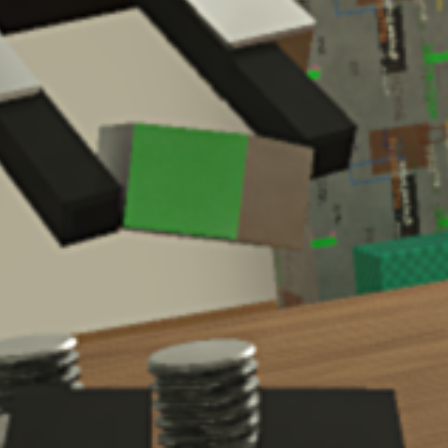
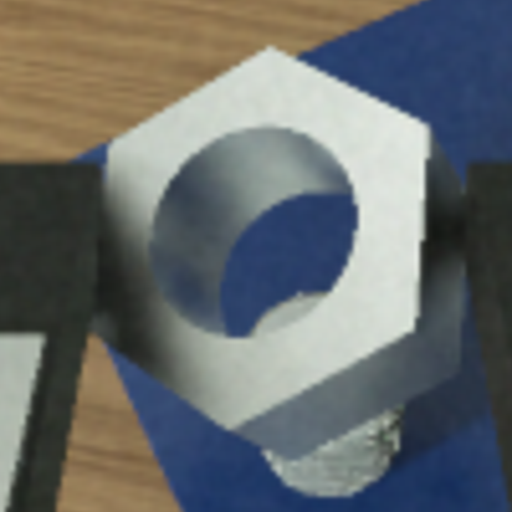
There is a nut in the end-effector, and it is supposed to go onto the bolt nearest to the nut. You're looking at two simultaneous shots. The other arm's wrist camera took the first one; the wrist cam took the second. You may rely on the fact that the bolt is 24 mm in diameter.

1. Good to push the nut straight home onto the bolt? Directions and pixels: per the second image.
Not yet. Tilt the nut's rear end 16.1 deg right, pivoting on its bottom. Move the nut 1 mm left and 4 mm closer to the camera. Then slide it straight on.
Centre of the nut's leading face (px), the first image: (194, 237)
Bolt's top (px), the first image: (200, 351)
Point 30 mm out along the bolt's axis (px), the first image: (183, 210)
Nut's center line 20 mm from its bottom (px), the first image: (205, 139)
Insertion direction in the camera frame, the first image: [0.11, 0.96, 0.27]
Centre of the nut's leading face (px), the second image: (311, 283)
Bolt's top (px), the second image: (320, 369)
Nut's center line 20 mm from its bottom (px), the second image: (251, 230)
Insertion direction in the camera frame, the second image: [0.06, 0.40, 0.92]
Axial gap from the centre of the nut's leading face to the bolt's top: 25 mm
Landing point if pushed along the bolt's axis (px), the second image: (320, 343)
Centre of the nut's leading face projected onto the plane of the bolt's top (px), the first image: (208, 354)

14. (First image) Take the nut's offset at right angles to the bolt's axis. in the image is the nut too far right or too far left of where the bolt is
too far right
